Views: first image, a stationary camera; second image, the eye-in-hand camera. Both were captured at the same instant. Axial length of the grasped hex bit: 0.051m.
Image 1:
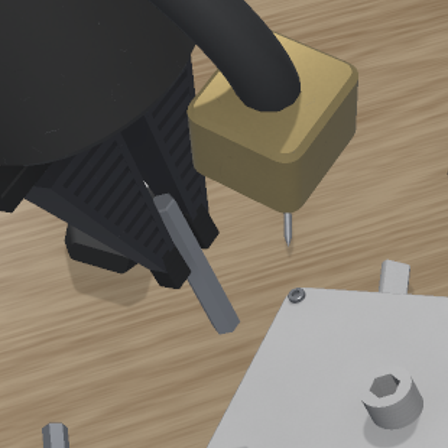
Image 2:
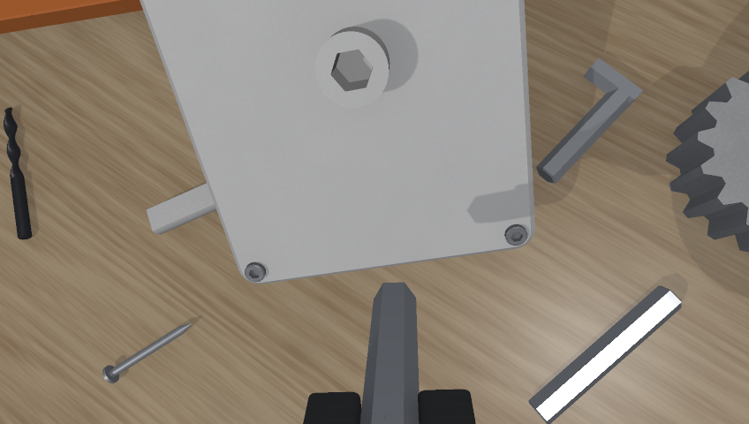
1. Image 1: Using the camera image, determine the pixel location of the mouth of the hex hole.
[384, 385]

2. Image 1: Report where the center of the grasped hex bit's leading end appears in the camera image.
[227, 325]

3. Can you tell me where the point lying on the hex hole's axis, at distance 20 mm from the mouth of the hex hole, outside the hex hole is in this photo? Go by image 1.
[359, 339]

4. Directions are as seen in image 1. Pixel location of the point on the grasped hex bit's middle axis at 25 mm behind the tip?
[195, 267]

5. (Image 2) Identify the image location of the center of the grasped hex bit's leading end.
[394, 296]

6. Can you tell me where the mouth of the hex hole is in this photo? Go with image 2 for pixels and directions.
[351, 70]

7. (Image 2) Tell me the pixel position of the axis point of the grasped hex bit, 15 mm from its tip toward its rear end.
[392, 346]

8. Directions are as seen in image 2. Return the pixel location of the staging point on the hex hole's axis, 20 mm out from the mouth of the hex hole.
[341, 90]

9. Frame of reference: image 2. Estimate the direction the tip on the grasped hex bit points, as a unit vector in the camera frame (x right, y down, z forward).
[0.05, -0.41, 0.91]

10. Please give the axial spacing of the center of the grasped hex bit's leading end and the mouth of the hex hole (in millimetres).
24

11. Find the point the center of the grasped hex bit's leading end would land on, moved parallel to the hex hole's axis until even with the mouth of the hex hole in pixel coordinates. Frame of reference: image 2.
[395, 238]

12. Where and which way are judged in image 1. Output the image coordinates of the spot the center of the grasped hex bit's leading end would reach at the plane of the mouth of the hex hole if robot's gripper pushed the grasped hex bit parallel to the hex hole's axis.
[259, 377]

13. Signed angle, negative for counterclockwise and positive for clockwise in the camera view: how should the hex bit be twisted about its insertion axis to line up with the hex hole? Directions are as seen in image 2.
-7°

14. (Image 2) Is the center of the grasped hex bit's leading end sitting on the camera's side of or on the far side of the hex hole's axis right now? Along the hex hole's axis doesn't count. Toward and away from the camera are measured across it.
Far side

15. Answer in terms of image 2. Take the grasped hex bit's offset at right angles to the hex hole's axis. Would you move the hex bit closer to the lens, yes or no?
Yes

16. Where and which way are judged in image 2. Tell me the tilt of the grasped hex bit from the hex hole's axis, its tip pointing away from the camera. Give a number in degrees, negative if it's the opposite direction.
+2

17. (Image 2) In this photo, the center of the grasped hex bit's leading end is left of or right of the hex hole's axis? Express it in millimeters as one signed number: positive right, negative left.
+14

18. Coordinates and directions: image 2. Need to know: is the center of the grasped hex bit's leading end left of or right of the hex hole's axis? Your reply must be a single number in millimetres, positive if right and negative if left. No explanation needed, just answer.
+14
